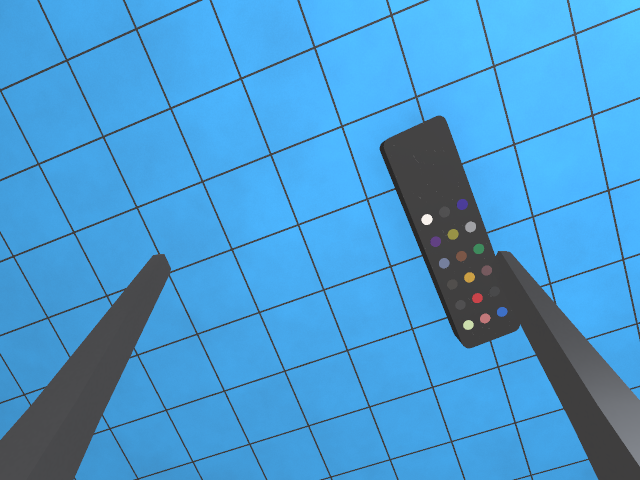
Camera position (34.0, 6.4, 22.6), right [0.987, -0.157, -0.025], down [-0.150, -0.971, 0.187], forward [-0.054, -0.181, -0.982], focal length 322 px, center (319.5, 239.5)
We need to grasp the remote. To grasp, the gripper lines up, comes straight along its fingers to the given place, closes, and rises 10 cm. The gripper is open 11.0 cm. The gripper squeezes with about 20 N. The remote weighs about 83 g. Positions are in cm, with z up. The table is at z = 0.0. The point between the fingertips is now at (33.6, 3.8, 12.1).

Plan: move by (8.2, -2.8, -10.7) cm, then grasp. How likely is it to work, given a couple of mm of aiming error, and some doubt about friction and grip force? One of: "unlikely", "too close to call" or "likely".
too close to call
